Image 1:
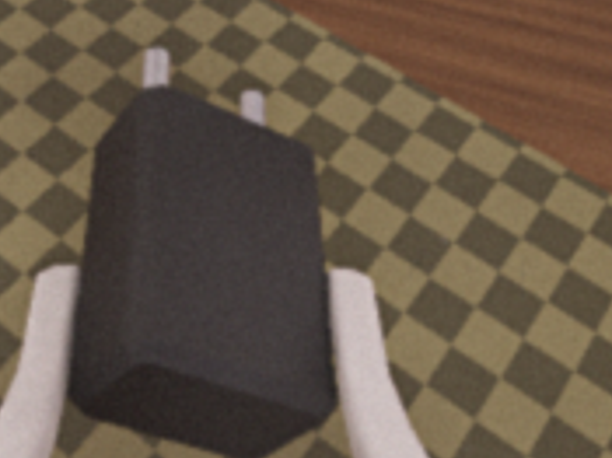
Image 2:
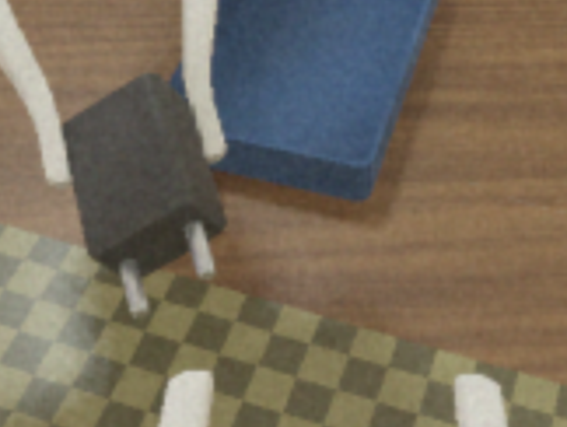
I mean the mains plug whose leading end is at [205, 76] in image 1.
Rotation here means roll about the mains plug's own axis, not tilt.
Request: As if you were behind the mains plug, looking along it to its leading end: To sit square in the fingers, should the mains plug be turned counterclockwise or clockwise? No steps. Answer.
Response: Counterclockwise

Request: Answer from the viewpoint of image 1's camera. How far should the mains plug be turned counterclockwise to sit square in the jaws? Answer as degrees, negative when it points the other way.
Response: 32
